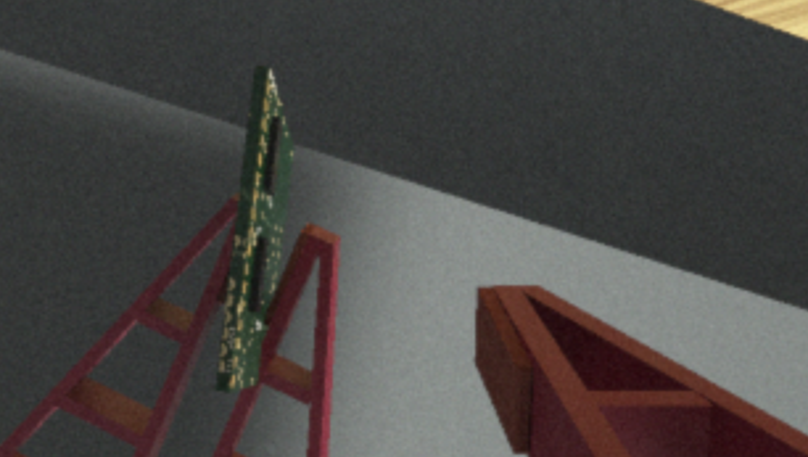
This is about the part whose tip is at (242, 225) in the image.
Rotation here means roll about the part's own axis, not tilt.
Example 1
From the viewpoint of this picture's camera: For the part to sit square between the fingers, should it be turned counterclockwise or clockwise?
clockwise

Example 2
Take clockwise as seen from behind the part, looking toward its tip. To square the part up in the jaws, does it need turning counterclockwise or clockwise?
counterclockwise
